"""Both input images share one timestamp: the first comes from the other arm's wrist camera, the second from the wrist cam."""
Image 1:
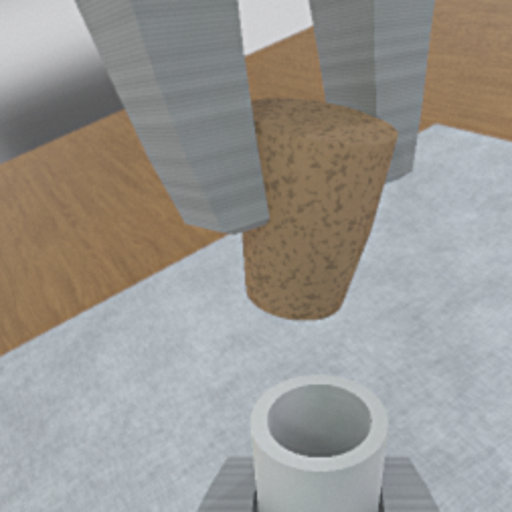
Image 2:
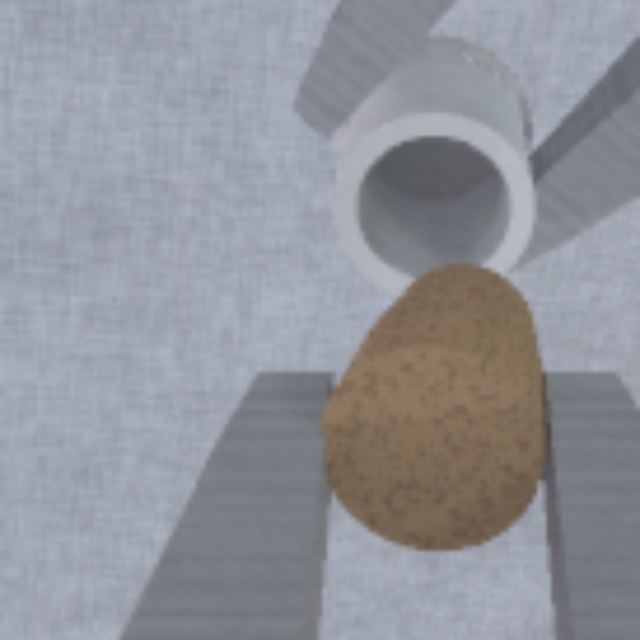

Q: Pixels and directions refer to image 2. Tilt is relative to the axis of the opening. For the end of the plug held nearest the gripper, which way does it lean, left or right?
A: left
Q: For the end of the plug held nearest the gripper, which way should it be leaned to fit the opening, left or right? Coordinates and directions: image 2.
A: right
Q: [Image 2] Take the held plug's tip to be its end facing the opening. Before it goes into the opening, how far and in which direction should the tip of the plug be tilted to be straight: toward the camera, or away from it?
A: 5° toward the camera
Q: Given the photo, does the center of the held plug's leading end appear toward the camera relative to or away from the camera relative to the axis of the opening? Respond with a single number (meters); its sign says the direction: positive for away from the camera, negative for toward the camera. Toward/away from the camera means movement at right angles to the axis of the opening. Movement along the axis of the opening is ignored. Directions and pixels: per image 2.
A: 0.0027
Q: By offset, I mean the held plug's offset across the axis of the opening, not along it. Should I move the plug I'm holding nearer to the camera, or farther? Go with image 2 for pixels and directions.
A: I should move it nearer.
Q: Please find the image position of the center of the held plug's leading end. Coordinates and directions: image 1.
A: (294, 294)
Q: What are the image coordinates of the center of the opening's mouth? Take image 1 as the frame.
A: (319, 418)
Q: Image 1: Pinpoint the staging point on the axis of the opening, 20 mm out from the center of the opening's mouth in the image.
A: (320, 339)
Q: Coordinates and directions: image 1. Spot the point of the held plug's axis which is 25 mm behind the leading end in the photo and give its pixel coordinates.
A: (317, 144)
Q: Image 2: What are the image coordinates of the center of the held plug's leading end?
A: (463, 330)
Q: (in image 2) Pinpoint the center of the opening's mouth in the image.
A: (434, 209)
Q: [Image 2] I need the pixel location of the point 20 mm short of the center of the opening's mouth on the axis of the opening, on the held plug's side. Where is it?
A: (433, 273)
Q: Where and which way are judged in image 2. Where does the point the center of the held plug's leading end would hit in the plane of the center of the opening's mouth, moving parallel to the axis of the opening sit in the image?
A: (460, 226)
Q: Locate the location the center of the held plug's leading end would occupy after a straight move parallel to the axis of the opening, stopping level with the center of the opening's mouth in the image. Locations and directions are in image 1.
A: (297, 419)
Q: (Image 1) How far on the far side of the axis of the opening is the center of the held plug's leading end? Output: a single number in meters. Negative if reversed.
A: -0.0003
